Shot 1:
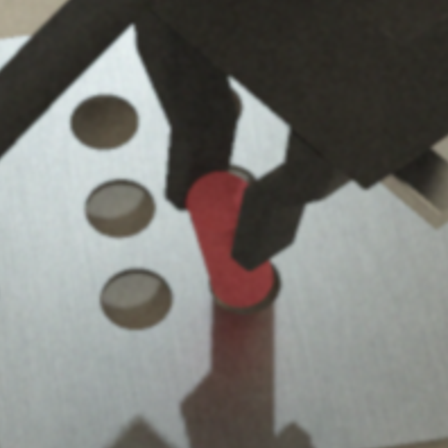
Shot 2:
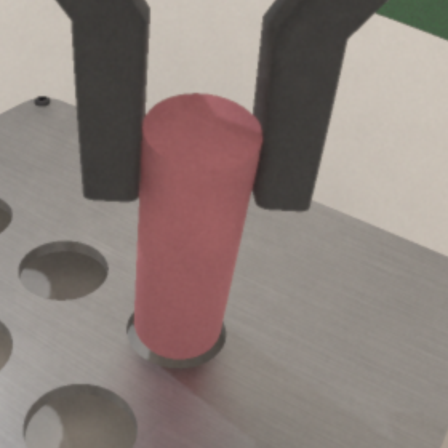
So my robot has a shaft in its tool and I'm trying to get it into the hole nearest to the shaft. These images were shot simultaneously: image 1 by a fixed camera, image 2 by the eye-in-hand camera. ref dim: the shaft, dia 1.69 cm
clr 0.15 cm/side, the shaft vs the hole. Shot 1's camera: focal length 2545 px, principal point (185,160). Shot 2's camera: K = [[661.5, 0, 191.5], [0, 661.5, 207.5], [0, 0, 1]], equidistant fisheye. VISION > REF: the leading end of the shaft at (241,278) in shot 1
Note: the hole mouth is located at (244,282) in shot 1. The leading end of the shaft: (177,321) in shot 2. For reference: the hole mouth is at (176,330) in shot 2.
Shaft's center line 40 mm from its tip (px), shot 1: (223,214)
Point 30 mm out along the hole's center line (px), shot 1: (245,222)
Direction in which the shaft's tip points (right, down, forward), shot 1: [0.14, 0.45, 0.88]
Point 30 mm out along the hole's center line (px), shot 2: (187,207)
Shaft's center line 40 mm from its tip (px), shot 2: (197,168)
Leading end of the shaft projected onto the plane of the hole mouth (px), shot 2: (176,335)
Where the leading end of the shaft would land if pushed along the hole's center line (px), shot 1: (241,285)
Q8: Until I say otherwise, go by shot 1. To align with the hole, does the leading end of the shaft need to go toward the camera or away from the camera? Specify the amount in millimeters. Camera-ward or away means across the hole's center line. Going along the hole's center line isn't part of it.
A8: Away, 0.9 mm
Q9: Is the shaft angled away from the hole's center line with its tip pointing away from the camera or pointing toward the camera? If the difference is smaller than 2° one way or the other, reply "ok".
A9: Away
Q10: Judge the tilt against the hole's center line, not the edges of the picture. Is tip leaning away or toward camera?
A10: away
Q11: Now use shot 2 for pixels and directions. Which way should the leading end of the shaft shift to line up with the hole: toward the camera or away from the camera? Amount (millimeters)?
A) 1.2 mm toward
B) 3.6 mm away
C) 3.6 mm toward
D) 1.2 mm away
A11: D
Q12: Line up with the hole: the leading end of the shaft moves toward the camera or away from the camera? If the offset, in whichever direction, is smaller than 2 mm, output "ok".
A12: ok
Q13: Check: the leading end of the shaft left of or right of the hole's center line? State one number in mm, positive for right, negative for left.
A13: +0.1
